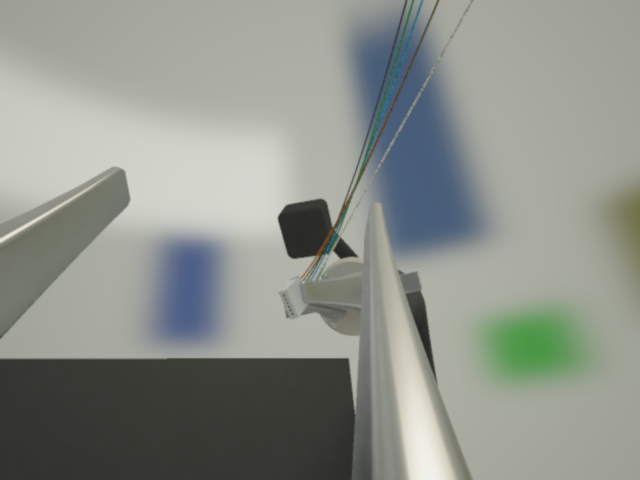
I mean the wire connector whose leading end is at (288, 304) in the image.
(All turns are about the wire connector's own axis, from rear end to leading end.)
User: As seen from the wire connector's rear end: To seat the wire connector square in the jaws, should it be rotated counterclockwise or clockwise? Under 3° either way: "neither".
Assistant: Counterclockwise
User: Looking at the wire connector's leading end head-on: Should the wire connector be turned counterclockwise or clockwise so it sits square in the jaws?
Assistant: Clockwise
